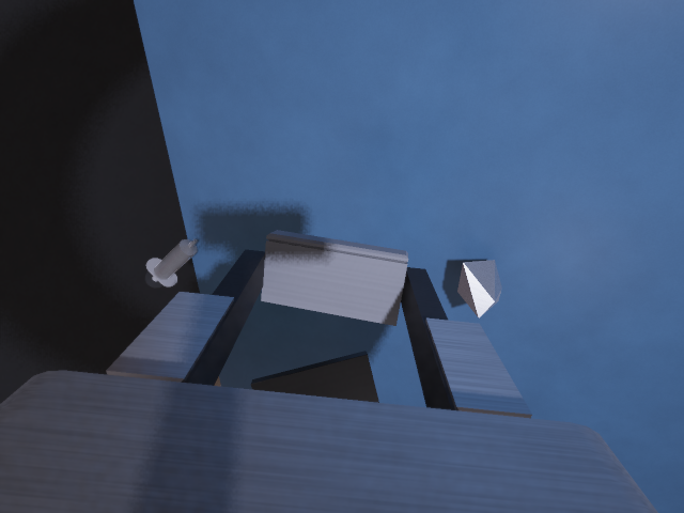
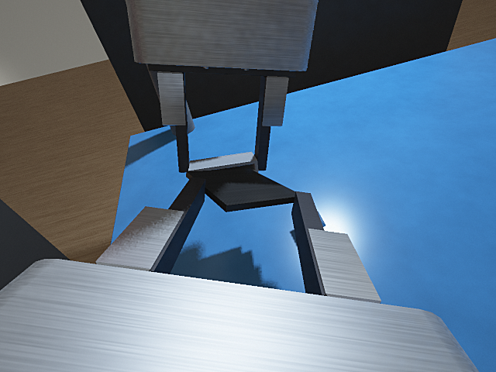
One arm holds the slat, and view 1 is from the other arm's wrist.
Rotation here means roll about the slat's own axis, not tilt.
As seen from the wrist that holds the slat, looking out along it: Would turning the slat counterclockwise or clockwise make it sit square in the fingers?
Clockwise

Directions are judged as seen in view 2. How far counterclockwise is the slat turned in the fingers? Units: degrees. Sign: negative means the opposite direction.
2

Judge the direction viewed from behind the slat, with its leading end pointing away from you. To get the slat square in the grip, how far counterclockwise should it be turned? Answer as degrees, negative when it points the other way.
-2

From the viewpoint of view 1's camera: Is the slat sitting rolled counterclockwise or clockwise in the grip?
Clockwise
